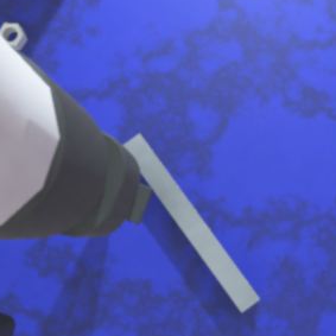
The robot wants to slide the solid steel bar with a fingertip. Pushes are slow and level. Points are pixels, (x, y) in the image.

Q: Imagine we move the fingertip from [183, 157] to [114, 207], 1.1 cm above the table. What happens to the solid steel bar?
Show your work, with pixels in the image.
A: In the image, it goes mostly left.
The center of mass is at [190, 221].
The push's line passes above the center of mass.
Pushing left, above the center of mass, turns it counterclockwise.
Answer: It slides, and turns counterclockwise by about 35° (seen from above).
